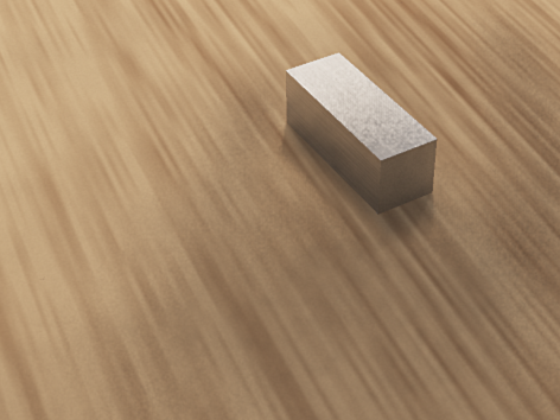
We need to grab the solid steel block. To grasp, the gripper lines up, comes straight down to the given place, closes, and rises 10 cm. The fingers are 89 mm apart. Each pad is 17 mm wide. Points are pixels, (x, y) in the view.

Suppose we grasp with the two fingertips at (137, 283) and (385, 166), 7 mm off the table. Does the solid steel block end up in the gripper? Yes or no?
No
